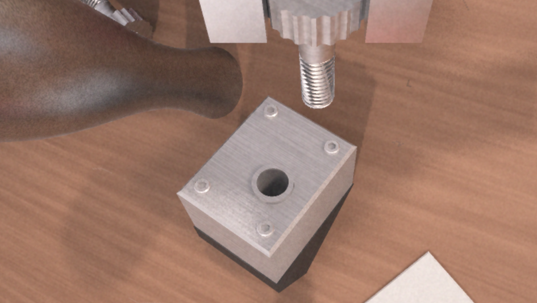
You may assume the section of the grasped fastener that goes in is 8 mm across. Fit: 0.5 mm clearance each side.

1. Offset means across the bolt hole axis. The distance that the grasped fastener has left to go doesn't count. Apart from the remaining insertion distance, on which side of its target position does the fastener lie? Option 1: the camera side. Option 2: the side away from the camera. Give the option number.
2
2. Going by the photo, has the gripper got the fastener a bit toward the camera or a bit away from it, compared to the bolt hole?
A bit away from the camera, 8.1 mm.
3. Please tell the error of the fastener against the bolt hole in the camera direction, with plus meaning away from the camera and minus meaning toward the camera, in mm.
+8.1 mm
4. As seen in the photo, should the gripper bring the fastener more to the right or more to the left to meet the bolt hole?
It should bring it more to the left.
